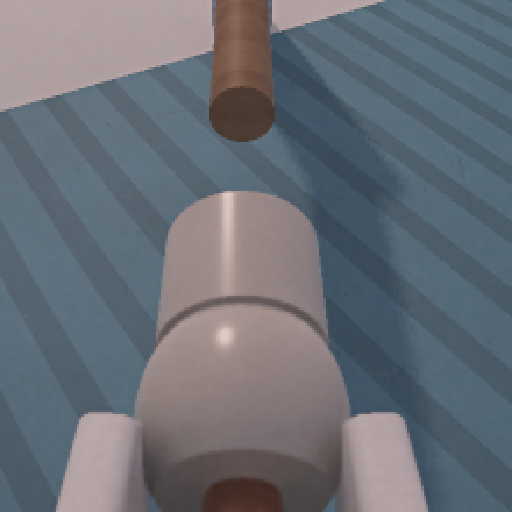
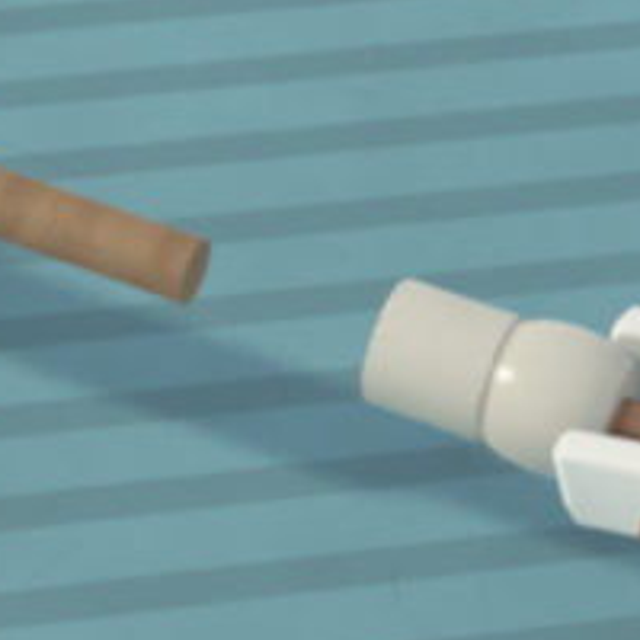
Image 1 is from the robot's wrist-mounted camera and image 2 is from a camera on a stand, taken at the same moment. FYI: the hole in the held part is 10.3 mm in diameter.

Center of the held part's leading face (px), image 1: x=241, y=248
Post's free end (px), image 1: x=242, y=114
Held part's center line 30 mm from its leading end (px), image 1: x=242, y=466
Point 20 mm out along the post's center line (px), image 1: x=242, y=201
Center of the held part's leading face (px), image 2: x=387, y=339
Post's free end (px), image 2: x=195, y=272
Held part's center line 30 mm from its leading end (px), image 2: x=594, y=412
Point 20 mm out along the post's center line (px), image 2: x=328, y=319
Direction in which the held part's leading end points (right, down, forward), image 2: [-0.93, -0.29, 0.25]
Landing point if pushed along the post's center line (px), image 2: x=195, y=272
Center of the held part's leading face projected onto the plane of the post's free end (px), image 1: x=241, y=114
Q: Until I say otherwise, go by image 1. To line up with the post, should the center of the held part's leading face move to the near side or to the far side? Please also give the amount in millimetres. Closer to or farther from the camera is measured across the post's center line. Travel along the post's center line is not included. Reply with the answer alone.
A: 0.0 mm
